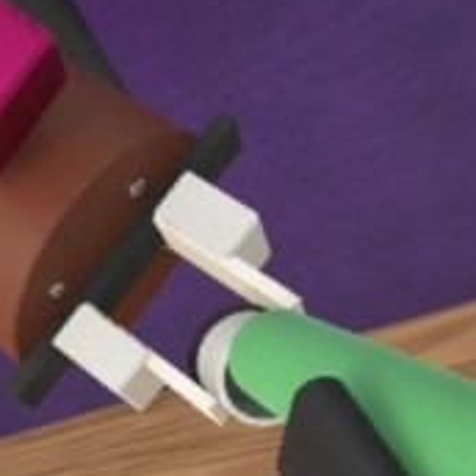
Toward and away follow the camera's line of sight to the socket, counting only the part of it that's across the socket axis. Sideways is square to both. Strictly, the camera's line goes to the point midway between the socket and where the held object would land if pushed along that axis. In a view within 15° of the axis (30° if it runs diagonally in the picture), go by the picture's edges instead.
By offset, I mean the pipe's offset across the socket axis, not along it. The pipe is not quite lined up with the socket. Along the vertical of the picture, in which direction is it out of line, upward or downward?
Upward
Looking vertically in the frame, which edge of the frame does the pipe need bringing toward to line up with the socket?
The bottom edge
